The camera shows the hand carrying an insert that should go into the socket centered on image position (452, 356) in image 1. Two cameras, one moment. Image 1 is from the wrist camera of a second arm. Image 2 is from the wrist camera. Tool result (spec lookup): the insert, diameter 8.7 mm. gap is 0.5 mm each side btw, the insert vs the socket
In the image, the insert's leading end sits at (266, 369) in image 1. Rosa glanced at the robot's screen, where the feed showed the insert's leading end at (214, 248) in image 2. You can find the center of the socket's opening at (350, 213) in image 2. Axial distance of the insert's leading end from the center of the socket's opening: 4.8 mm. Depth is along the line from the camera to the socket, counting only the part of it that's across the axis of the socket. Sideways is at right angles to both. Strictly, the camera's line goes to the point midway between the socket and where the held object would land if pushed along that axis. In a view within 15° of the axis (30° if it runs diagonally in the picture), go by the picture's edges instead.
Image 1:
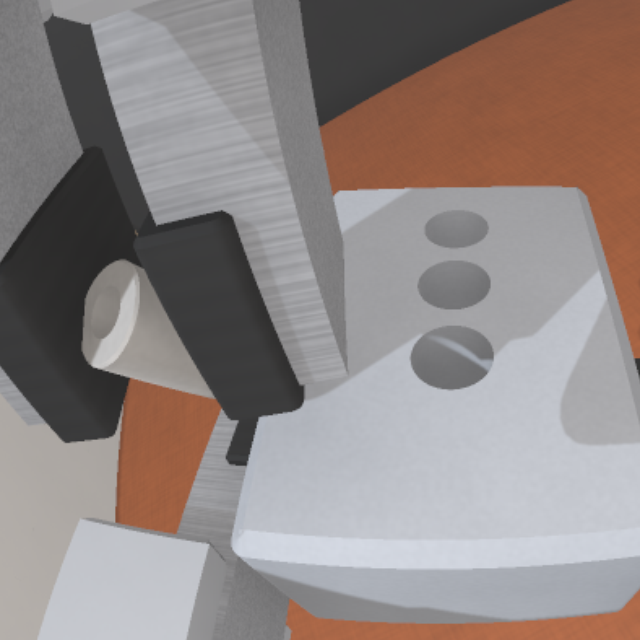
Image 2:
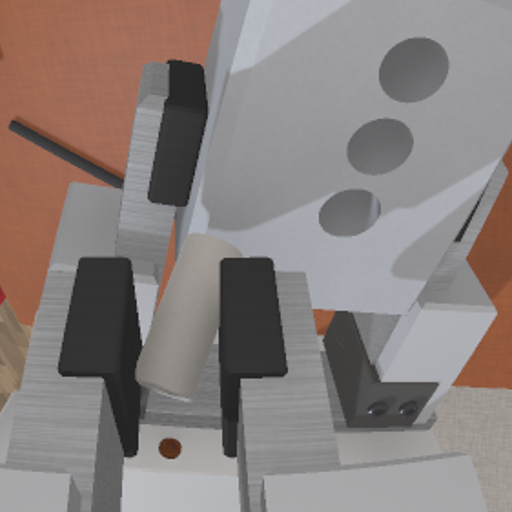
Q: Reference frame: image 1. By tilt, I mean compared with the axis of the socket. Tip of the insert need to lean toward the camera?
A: Yes
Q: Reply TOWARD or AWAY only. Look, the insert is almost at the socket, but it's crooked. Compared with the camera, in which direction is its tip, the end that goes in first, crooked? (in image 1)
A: AWAY
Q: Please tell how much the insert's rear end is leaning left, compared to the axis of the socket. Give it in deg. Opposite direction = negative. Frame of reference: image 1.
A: 24
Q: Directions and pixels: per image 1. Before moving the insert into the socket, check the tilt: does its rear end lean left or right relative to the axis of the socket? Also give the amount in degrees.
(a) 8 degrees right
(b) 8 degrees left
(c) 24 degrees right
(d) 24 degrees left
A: d
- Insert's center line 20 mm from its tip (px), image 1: (119, 317)
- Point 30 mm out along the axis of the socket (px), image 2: (401, 382)
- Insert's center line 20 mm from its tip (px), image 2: (165, 380)
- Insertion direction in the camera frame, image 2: [-0.11, -0.61, 0.78]
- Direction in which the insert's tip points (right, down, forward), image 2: [0.29, -0.83, 0.48]
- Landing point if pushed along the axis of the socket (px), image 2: (212, 225)
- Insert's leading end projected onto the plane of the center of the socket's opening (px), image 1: (279, 395)
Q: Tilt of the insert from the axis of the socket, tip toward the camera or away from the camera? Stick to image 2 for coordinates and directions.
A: Toward
